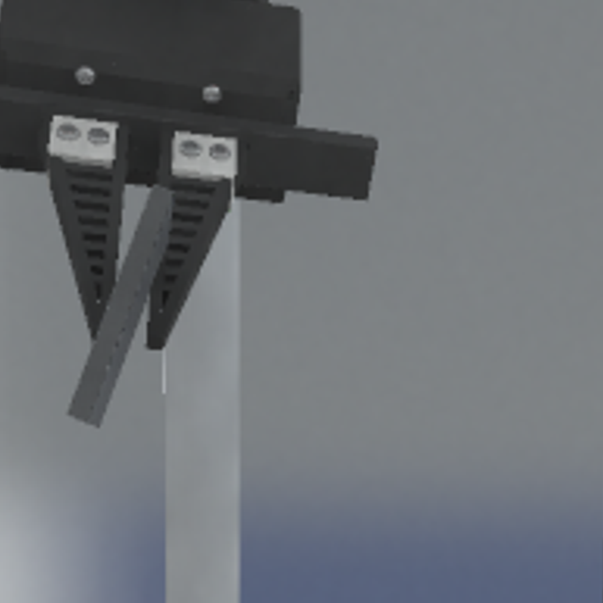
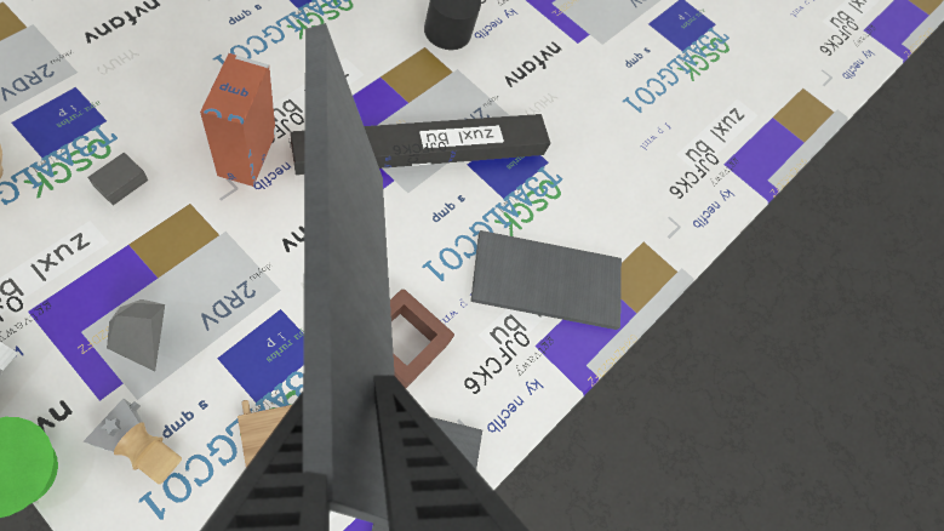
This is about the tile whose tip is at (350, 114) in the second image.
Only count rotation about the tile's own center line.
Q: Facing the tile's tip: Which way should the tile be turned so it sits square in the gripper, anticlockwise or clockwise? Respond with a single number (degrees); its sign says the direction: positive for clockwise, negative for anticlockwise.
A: -15.6
